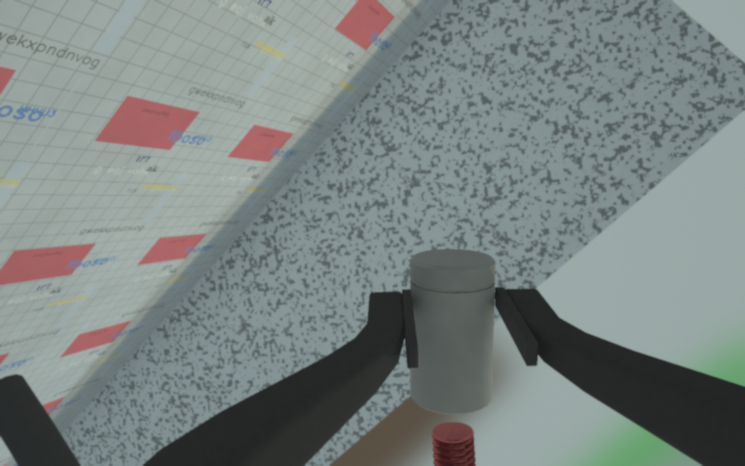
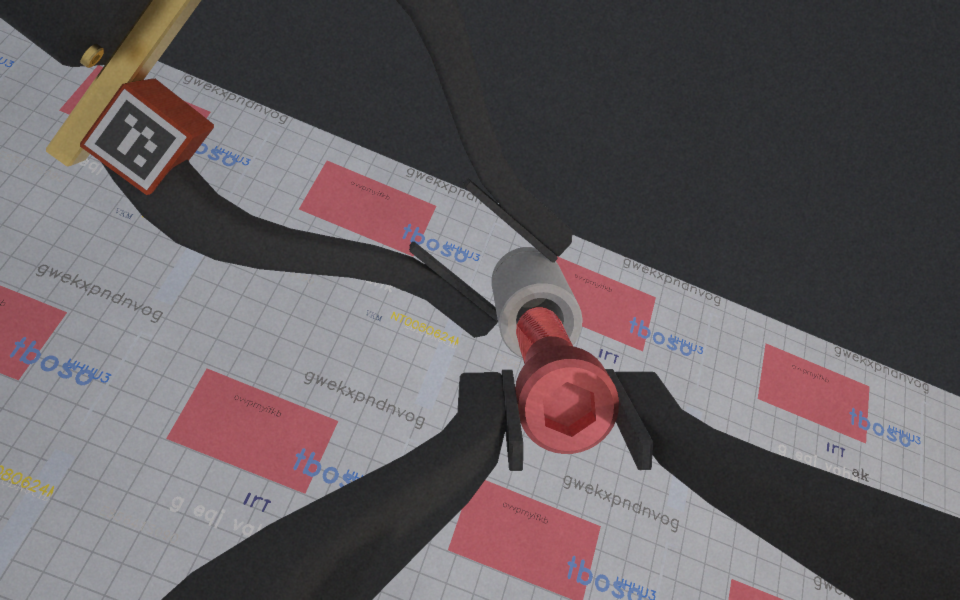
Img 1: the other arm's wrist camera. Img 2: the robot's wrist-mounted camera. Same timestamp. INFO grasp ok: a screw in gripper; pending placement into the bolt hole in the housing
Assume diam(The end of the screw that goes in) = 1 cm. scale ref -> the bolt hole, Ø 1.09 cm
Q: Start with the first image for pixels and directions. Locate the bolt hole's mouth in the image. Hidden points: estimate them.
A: (450, 395)
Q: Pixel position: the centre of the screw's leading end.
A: (452, 430)
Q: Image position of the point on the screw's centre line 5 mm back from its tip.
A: (453, 451)
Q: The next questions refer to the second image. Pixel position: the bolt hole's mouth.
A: (541, 323)
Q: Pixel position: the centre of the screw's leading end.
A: (538, 329)
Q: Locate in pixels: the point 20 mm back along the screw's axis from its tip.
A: (549, 358)
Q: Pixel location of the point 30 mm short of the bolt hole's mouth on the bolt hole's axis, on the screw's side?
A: (560, 381)
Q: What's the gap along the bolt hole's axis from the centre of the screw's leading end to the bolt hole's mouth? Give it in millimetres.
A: 8 mm
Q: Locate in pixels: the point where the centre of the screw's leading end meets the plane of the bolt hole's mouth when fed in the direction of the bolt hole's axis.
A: (534, 317)
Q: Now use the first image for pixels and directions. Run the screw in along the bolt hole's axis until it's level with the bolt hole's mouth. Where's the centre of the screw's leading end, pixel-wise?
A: (452, 399)
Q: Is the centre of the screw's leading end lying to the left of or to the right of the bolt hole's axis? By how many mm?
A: 1 mm right
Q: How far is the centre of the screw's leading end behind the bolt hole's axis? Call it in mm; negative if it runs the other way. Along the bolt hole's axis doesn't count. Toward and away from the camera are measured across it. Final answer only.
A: -2
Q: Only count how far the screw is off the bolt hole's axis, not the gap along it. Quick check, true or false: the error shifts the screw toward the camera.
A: True
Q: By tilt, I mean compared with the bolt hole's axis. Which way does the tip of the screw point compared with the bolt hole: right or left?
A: Left
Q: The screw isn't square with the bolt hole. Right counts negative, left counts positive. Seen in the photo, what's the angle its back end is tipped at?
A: -4°
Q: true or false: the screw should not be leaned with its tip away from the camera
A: true
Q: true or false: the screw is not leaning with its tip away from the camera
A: false
